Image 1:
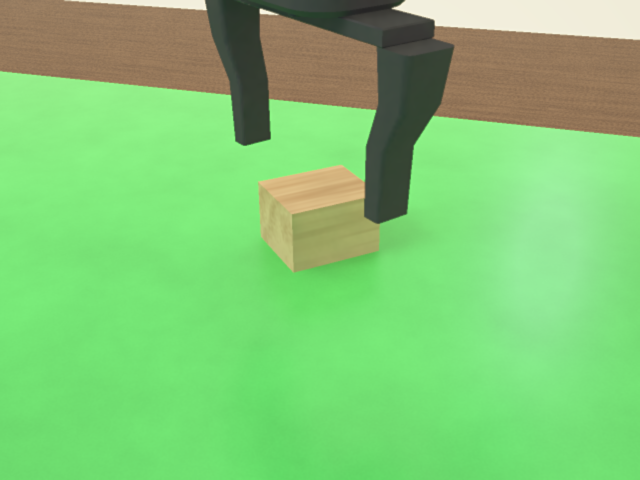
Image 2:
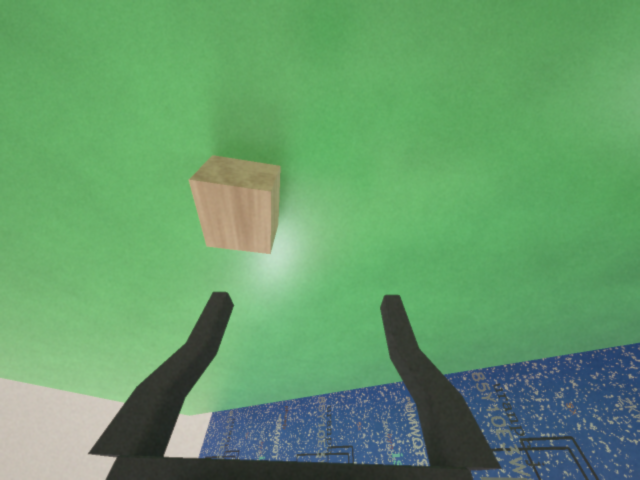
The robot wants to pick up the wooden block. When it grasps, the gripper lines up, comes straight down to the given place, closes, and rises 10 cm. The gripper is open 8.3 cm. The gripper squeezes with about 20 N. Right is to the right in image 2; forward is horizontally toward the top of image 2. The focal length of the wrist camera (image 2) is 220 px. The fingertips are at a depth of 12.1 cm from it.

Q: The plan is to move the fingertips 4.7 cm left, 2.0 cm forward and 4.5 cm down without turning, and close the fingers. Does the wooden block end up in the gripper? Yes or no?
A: Yes
